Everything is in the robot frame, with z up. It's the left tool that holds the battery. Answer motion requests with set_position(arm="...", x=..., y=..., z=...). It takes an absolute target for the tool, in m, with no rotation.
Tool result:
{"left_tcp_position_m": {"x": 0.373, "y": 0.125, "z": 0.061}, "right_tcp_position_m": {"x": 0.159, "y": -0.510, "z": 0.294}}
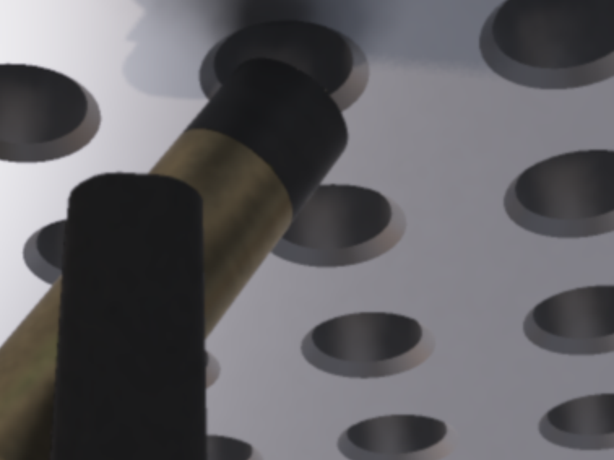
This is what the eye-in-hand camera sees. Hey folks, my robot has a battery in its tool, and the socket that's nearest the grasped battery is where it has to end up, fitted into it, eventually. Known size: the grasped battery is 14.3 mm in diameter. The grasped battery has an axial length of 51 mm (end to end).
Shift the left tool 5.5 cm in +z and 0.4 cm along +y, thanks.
set_position(arm="left", x=0.373, y=0.129, z=0.116)
